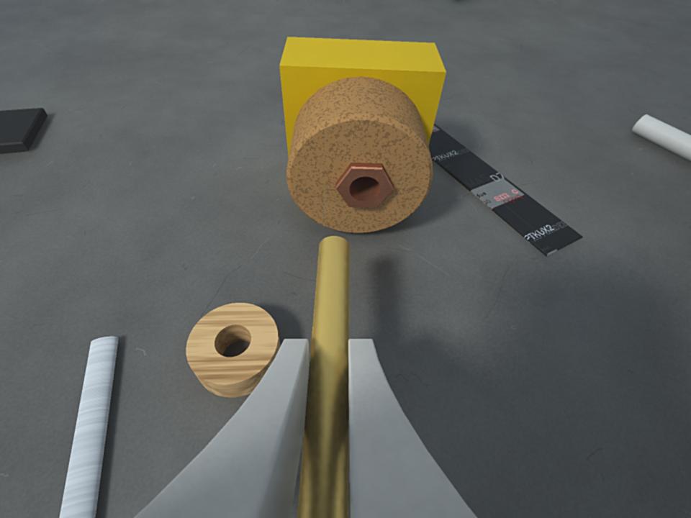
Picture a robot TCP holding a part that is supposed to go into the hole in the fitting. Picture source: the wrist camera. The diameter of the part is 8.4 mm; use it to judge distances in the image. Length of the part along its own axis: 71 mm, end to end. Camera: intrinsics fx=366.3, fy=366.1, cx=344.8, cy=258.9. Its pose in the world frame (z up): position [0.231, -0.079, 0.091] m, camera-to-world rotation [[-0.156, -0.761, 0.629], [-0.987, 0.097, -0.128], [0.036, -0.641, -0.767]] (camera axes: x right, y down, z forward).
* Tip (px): [334, 246]
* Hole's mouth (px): [364, 189]
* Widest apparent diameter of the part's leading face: 31 px
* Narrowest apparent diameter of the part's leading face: 21 px
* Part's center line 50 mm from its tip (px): [325, 447]
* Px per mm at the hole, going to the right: 3.1
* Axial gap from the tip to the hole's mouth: 25.3 mm
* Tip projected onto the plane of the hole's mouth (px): [336, 187]
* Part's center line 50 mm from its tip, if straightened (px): [328, 447]
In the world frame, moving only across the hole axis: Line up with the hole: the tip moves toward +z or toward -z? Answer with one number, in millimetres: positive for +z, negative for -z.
-0.4
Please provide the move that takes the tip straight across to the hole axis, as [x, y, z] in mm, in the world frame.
[-1.5, -9.0, -0.4]
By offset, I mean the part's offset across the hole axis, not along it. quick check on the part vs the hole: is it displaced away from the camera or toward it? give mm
toward the camera, 0.9 mm
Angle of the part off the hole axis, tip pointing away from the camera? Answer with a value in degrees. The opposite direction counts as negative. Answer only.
1
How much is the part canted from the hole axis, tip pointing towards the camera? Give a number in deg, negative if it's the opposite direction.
-1
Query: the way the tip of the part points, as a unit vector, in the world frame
[0.99, -0.17, -0.01]
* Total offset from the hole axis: 9.1 mm
